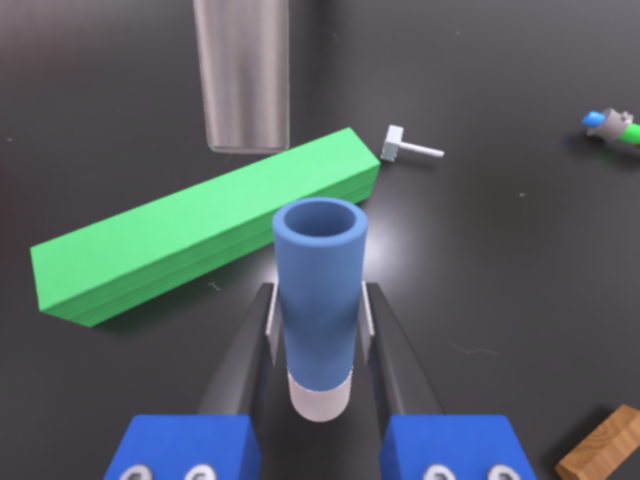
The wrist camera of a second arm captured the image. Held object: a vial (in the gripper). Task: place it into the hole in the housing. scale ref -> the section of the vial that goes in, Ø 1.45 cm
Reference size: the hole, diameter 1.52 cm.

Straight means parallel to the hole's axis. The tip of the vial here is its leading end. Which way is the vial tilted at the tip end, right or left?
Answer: Left
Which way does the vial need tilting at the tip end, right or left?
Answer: Right
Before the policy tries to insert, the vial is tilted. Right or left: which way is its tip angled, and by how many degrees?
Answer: Left, 3 degrees
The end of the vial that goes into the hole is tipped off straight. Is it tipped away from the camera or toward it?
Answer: toward
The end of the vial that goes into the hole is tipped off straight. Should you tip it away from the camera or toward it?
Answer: away
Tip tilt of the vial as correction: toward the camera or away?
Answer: As correction, the tip should be tilted 13° away from the camera.
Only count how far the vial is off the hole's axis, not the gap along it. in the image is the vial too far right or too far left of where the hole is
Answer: too far left
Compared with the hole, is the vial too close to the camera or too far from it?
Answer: Too far
